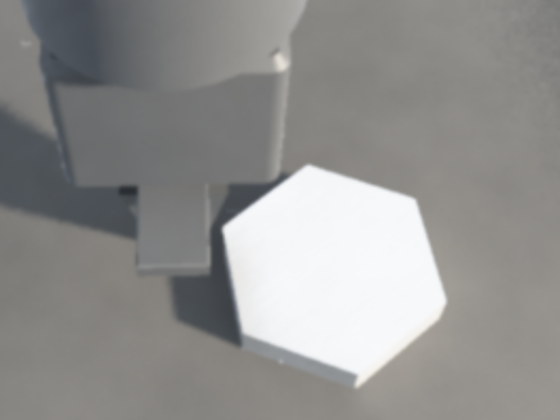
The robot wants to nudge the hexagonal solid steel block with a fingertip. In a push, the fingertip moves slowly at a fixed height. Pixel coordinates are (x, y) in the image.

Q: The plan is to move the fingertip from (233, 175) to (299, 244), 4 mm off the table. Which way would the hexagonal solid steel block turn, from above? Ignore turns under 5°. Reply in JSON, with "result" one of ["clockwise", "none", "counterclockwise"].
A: {"result": "none"}
